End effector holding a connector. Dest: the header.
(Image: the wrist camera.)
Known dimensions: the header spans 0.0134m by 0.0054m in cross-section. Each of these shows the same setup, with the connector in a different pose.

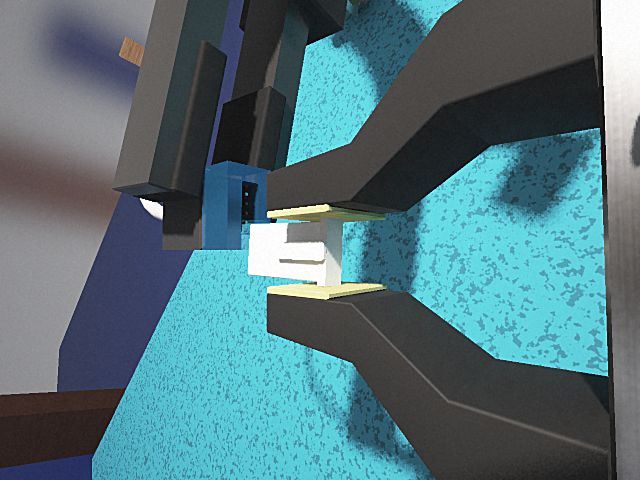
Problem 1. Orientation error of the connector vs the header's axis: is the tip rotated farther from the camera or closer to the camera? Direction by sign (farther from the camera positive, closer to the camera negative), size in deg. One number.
0

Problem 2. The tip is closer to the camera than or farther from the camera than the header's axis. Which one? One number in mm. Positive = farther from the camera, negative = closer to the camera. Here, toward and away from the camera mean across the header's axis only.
+0.7

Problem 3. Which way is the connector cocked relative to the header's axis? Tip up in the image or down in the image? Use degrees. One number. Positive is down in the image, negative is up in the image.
-1
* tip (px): (256, 250)
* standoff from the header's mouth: 0.3 mm

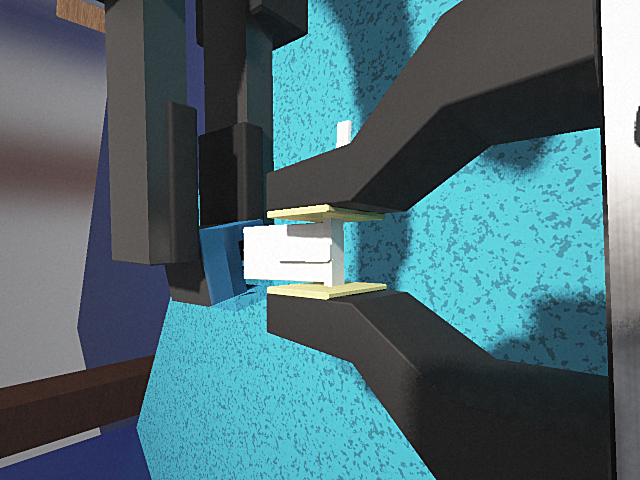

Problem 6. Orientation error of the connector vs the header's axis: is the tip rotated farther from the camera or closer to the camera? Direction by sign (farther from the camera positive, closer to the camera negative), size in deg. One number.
-7

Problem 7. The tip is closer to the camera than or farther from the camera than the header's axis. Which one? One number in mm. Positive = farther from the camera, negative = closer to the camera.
-3.0

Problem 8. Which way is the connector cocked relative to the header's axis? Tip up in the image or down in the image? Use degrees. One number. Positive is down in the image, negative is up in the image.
0
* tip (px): (249, 253)
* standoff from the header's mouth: 3.4 mm

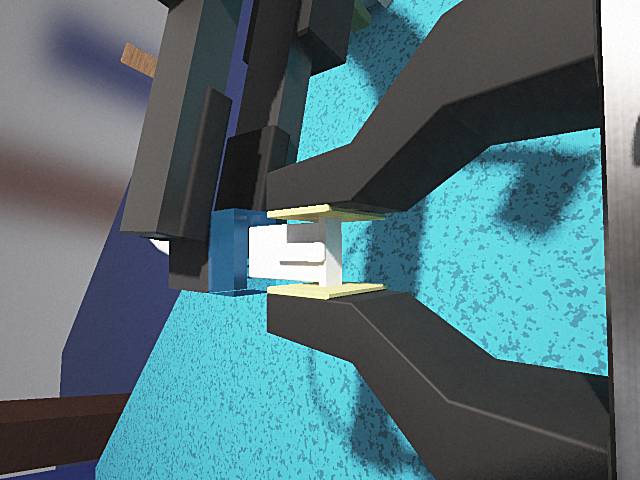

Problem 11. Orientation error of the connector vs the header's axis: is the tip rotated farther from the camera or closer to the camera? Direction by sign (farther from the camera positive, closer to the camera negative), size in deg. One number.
0

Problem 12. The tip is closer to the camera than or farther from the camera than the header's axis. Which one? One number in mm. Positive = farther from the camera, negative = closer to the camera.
0.0

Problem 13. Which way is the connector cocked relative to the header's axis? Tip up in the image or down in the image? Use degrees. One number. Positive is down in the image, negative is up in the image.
0
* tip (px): (256, 252)
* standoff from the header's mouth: 0.2 mm

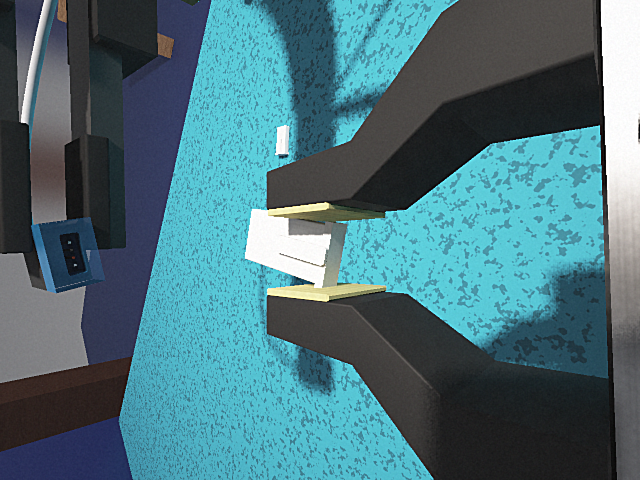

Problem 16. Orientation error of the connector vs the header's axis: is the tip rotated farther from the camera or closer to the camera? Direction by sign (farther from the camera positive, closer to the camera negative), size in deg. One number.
-2

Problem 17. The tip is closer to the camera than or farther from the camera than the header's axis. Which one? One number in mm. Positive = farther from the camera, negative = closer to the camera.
+24.4

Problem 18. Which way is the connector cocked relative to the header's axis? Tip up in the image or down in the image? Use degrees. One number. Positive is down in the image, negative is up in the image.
-13
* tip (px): (255, 234)

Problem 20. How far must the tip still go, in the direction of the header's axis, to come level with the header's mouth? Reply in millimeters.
Hard to tell when looking along the axis: probably 59 to 74 mm. A side view would help.

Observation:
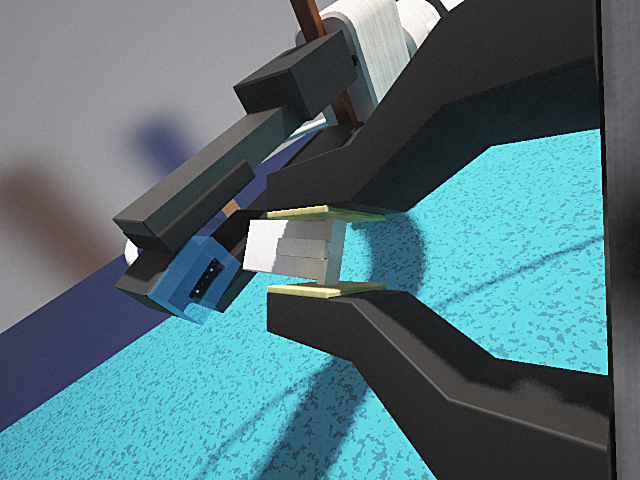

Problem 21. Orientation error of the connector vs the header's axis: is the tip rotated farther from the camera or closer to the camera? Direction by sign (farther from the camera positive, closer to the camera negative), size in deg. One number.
-2

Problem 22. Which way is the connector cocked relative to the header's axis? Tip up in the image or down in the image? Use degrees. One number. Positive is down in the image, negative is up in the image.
0
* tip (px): (253, 245)
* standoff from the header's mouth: 18.9 mm

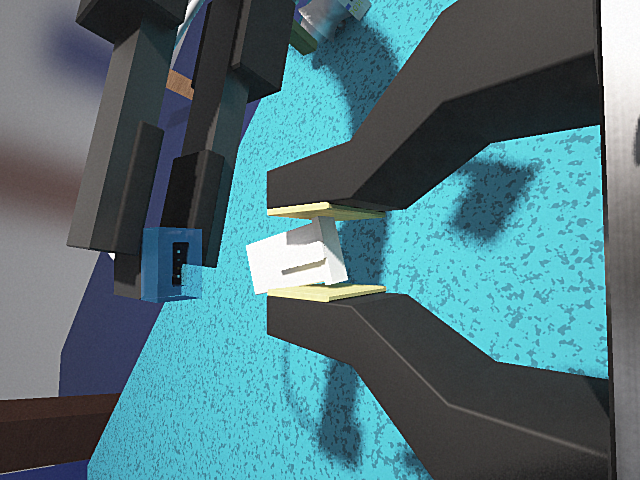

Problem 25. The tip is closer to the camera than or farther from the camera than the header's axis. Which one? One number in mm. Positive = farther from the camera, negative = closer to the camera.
+5.8

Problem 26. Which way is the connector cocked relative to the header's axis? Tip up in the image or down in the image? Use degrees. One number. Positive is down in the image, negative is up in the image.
+11
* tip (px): (257, 269)
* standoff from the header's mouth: 29.1 mm
